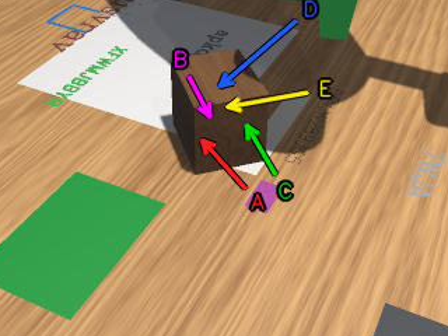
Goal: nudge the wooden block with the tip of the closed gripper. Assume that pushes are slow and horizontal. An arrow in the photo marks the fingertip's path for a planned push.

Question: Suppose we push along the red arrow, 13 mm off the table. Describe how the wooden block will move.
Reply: It slides, and turns clockwise by about 25° (seen from above).
